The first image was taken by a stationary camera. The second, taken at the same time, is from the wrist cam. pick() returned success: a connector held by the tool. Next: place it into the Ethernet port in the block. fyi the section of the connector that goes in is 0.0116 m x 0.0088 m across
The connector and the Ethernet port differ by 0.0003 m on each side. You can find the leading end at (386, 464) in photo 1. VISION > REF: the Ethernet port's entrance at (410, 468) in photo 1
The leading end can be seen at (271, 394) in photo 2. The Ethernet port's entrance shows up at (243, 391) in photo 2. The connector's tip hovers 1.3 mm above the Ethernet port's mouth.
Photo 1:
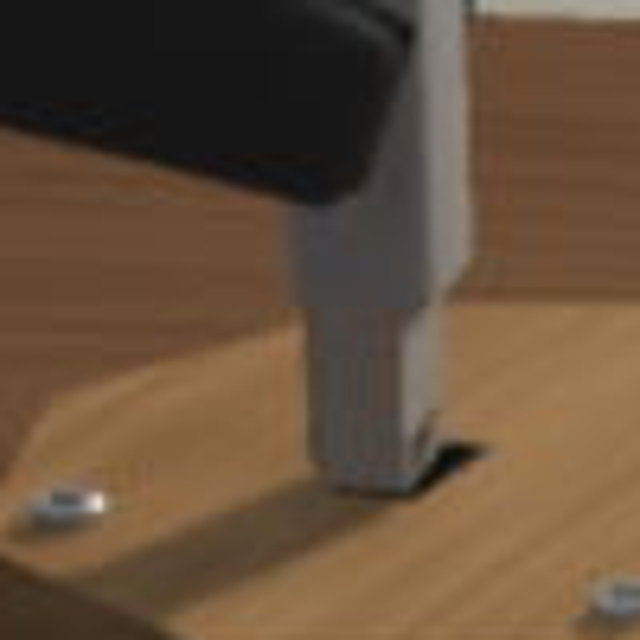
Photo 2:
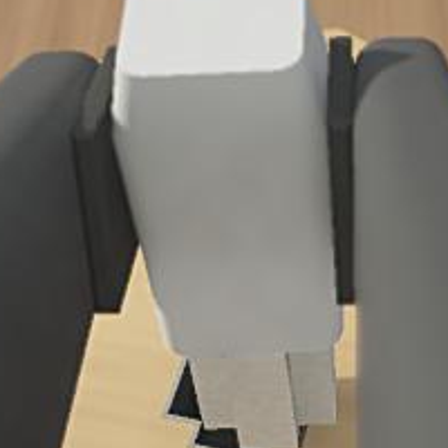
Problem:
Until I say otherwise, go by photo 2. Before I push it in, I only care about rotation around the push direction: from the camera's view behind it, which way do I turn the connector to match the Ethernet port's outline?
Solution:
Clockwise
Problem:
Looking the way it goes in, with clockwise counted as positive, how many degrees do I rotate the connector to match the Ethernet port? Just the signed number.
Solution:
+15
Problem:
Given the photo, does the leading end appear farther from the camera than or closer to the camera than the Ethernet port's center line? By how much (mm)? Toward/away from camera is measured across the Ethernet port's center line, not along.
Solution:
Closer, 1.6 mm
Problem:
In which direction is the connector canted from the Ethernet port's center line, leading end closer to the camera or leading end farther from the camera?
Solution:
Closer
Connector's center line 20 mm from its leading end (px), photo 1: (377, 221)
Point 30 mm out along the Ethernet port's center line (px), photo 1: (381, 101)
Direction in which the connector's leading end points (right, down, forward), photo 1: [-0.04, 0.88, 0.47]
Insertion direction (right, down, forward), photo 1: [0.00, 0.89, 0.47]
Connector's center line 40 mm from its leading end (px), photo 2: (222, 81)
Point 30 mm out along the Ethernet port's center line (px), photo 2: (204, 190)
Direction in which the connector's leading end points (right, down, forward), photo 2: [0.05, 0.75, 0.66]
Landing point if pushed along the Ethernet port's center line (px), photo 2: (272, 401)
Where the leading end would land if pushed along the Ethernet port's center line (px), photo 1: (387, 479)
